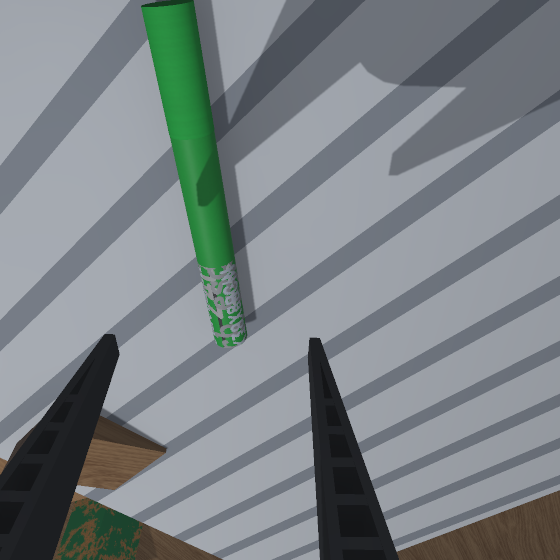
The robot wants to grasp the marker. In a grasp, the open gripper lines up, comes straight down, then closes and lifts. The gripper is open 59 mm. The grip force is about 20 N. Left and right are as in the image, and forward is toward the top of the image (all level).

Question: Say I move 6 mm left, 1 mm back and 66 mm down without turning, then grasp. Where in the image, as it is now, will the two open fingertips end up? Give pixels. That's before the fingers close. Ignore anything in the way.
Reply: [146, 236] and [286, 239]

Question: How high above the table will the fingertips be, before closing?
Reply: 4 mm

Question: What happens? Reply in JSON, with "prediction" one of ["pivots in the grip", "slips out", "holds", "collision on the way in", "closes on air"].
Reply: {"prediction": "holds"}
